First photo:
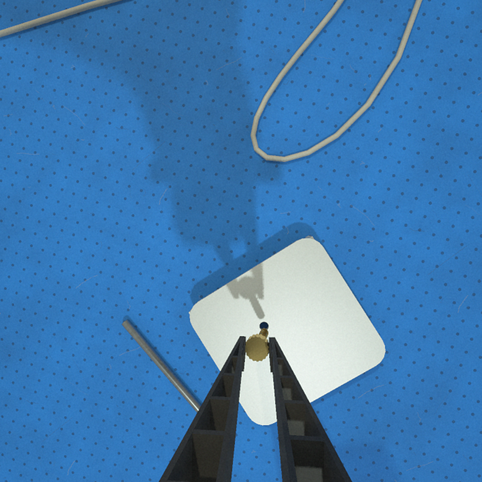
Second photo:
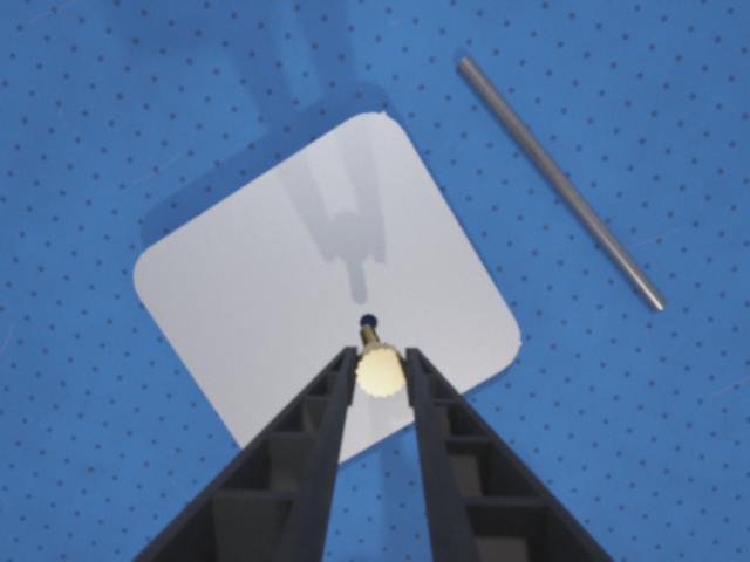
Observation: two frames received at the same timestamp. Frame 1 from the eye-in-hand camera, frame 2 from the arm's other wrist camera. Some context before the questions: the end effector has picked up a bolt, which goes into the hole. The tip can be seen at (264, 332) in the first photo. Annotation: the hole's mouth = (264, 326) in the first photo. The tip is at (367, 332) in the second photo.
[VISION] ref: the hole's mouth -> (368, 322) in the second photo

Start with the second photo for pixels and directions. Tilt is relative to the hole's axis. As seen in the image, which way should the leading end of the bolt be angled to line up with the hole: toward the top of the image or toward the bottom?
bottom
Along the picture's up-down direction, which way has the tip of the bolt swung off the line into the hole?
Upward
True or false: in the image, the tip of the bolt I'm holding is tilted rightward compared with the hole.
False
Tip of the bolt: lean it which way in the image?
Right
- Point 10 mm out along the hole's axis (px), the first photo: (264, 331)
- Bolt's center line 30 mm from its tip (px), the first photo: (257, 346)
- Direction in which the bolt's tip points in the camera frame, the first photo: [0.23, 0.07, 0.97]
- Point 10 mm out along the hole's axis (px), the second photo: (367, 328)
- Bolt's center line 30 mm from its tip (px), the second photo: (380, 366)
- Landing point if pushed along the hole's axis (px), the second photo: (368, 324)
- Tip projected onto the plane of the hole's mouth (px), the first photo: (264, 325)
